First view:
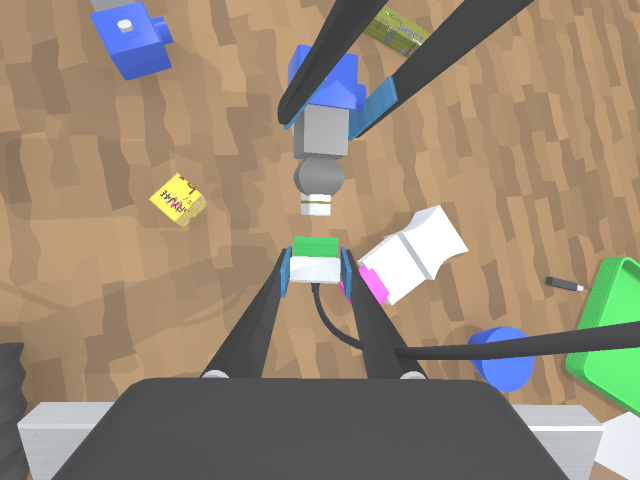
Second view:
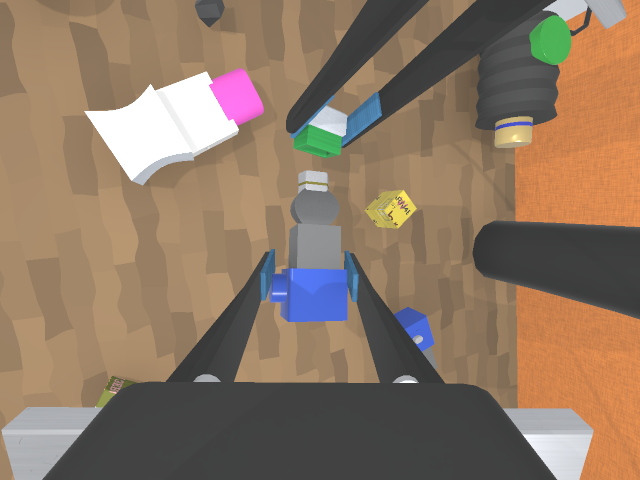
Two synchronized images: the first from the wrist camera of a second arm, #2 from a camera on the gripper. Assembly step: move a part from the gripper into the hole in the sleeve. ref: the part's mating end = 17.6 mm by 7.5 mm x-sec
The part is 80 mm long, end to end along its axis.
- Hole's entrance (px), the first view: (317, 237)
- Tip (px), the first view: (317, 215)
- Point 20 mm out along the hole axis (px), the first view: (318, 201)
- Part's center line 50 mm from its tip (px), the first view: (320, 120)
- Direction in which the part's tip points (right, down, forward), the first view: [-0.03, 0.99, 0.11]
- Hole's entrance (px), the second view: (316, 151)
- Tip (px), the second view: (315, 173)
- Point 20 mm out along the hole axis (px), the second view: (313, 187)
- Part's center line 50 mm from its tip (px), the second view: (313, 262)
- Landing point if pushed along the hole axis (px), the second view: (317, 151)
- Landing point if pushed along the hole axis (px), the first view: (317, 237)

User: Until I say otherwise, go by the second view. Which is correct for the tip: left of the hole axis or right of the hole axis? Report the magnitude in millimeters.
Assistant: 0 mm

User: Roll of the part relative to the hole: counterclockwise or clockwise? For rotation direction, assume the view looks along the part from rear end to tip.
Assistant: Counterclockwise

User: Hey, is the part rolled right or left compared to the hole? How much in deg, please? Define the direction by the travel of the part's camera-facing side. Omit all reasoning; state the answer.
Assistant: Left, 22 degrees

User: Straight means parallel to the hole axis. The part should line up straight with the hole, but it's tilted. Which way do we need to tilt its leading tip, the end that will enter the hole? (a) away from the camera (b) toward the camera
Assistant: b

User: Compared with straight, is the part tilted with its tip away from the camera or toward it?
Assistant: It's tilted with its tip away from the camera.
